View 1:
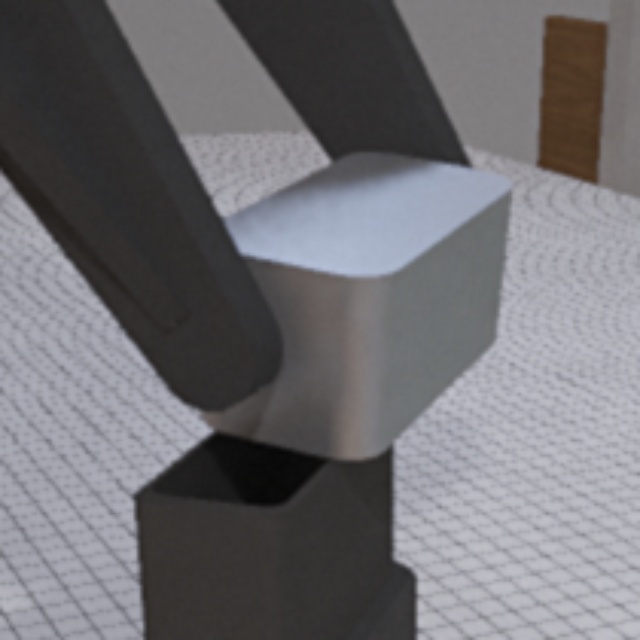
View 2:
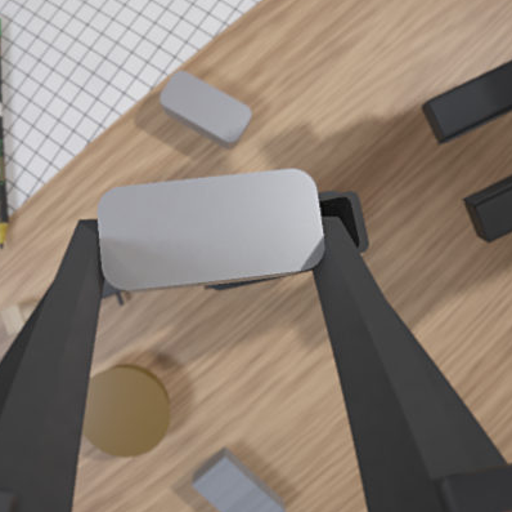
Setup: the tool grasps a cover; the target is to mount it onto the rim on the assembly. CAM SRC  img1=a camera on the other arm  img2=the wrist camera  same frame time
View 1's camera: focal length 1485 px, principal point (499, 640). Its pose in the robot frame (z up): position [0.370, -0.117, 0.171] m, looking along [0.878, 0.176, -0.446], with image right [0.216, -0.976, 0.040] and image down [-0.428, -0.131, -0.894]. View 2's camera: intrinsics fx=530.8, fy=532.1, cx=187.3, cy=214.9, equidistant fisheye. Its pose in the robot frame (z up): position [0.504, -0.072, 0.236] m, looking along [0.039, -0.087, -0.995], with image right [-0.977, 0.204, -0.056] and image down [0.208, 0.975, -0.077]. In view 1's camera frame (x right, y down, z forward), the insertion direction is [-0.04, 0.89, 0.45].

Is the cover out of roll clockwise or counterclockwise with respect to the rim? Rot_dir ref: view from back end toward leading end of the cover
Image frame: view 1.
Clockwise
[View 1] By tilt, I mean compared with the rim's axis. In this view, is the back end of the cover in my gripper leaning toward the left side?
No
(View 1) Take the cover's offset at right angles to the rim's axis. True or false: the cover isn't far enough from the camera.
False
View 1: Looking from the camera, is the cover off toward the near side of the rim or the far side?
Far side
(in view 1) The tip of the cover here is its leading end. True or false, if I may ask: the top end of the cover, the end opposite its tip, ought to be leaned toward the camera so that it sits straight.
False
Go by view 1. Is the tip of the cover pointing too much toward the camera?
No
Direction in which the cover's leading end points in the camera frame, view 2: [0.00, 0.17, 0.99]
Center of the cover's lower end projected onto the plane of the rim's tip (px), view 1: (359, 395)
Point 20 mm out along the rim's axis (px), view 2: (302, 233)
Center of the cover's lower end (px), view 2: (207, 240)
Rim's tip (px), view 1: (276, 443)
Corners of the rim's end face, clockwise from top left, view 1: (124, 500), (272, 383), (400, 396), (281, 519)
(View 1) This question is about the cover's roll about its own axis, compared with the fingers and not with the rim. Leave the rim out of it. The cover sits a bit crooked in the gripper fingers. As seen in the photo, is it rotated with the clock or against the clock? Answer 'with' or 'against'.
against
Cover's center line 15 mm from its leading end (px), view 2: (211, 229)
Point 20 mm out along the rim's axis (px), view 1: (270, 214)
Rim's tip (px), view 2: (287, 237)
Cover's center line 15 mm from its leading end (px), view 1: (368, 223)
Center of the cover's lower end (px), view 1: (359, 375)
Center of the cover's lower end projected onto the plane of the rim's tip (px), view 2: (208, 240)
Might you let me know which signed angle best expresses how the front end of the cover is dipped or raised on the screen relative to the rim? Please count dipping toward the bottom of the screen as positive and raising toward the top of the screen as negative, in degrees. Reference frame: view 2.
+5°
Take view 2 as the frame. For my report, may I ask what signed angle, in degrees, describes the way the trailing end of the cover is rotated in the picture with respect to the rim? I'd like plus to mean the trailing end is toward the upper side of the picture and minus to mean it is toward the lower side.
+5°
